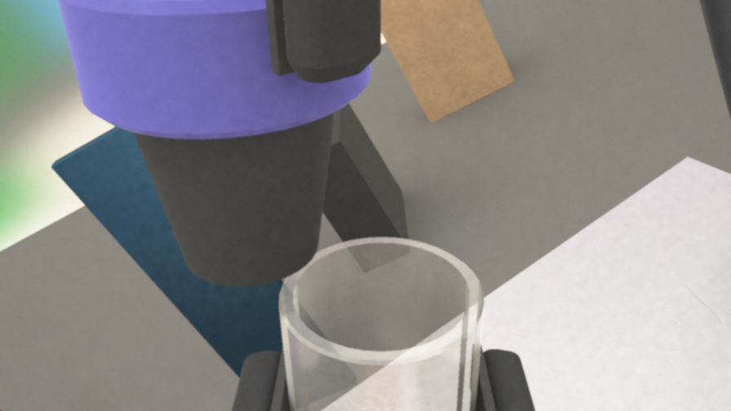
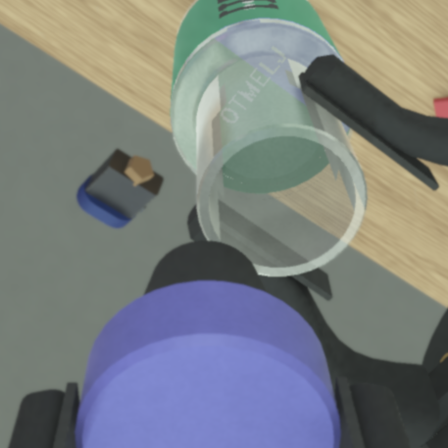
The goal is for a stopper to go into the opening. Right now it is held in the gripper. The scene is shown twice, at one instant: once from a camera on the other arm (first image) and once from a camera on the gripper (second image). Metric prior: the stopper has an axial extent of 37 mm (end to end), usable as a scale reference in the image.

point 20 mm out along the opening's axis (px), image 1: [379, 159]
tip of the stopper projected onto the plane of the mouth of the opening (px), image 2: [204, 270]
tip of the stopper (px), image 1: [252, 246]
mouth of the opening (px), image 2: [282, 204]
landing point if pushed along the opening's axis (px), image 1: [256, 279]
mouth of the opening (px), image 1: [381, 290]
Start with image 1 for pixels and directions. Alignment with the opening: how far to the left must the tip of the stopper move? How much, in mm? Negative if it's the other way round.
-17
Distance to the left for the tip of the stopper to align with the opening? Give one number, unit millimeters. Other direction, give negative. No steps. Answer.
-17
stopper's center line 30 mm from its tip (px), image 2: [207, 411]
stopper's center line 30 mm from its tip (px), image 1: [224, 27]
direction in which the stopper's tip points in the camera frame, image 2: [-0.01, -0.48, 0.88]
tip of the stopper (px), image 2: [204, 288]
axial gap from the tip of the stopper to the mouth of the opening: 6 mm
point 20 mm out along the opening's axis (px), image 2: [295, 268]
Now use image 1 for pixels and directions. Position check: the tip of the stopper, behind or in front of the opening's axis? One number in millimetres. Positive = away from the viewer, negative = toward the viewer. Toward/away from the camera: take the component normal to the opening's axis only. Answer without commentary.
5
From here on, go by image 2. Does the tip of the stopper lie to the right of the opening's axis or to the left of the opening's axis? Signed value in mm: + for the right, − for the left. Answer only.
-14
